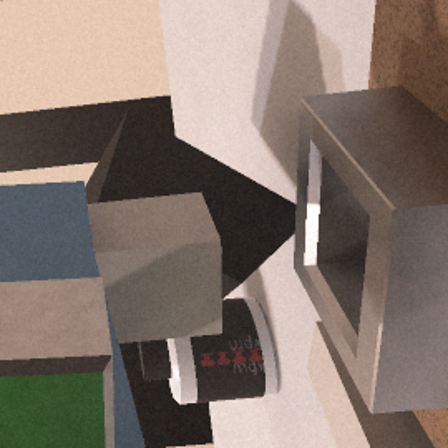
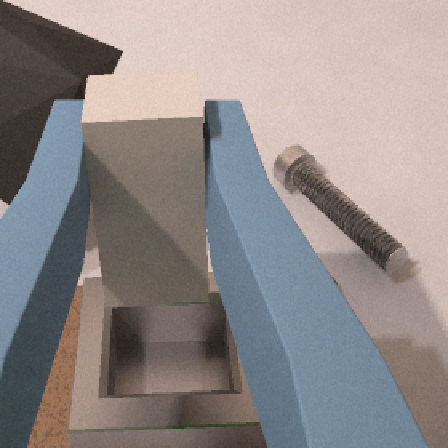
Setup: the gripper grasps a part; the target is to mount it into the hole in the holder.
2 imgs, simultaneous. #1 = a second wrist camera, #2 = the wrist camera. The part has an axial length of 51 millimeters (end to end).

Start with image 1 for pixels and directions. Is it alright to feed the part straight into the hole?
Yes. It's lined up and straight, so guide it straight in.
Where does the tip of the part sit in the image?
(211,261)
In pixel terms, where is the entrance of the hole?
(332,244)
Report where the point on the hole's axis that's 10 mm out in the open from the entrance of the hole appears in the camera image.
(280,250)
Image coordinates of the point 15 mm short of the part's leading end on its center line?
(136,269)
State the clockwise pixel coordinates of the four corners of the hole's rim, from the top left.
(313,151), (364,218), (352,344), (307,265)
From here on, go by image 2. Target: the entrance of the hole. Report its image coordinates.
(168,341)
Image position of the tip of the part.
(156,274)
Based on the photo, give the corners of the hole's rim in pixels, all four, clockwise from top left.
(111,303), (223,298), (233,384), (106,390)
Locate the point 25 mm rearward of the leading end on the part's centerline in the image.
(150,193)
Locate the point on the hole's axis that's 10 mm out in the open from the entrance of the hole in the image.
(166,314)
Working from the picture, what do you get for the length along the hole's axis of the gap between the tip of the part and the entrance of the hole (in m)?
0.023
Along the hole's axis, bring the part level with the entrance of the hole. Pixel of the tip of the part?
(162,340)
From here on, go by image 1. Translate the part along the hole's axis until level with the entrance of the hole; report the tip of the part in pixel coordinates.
(331,249)
